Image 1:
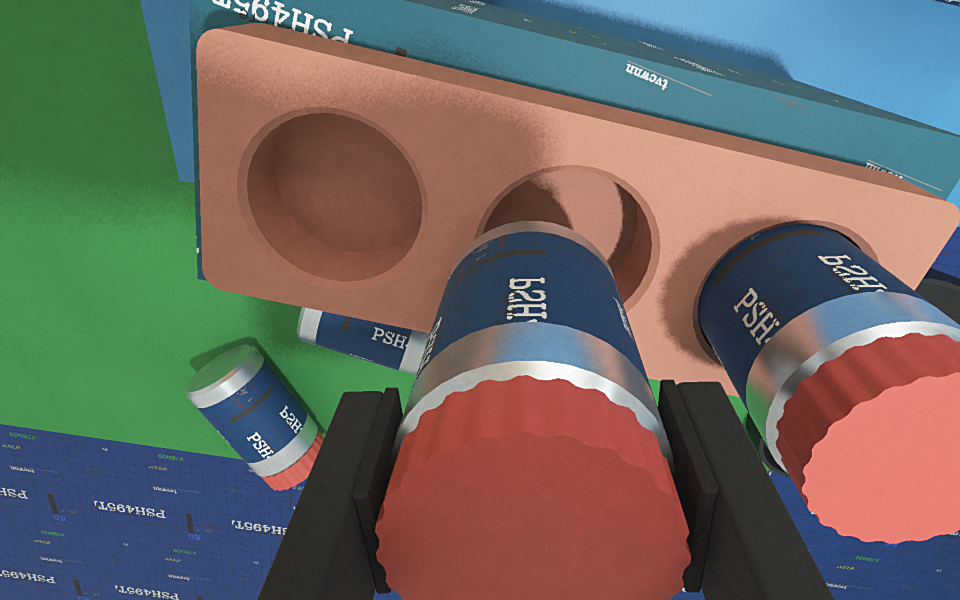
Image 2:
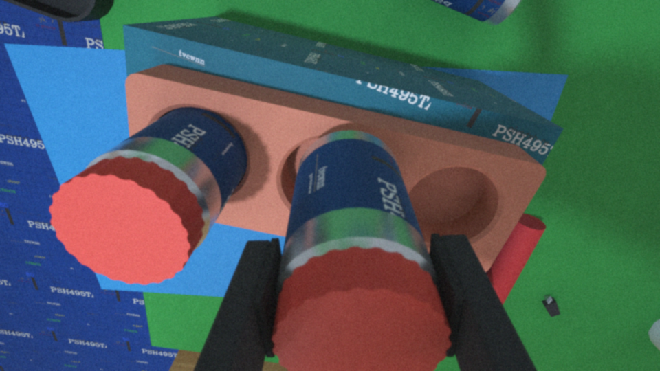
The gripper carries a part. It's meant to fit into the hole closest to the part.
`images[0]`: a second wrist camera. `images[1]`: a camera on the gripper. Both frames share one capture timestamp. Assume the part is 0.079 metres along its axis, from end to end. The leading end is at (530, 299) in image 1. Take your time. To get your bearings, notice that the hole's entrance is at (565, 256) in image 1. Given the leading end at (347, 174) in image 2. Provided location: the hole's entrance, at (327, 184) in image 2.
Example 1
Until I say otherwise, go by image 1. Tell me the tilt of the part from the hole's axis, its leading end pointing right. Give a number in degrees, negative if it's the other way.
1.3
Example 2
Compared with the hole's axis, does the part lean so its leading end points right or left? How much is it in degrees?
Right, 1.3°
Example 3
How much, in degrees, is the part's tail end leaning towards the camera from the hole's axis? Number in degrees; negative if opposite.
3.8
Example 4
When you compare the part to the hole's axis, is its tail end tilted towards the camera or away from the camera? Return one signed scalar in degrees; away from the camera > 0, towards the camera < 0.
-3.8
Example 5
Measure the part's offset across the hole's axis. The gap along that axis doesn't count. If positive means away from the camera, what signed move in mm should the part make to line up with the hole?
-7.2 mm
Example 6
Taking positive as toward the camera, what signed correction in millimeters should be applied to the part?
+7.2 mm
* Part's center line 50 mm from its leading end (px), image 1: (530, 419)
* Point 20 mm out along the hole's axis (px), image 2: (325, 207)
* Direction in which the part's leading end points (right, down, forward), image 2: [0.01, -0.53, 0.85]
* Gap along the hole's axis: 7.3 mm
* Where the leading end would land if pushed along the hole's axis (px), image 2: (347, 167)
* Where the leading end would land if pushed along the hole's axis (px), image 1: (529, 286)
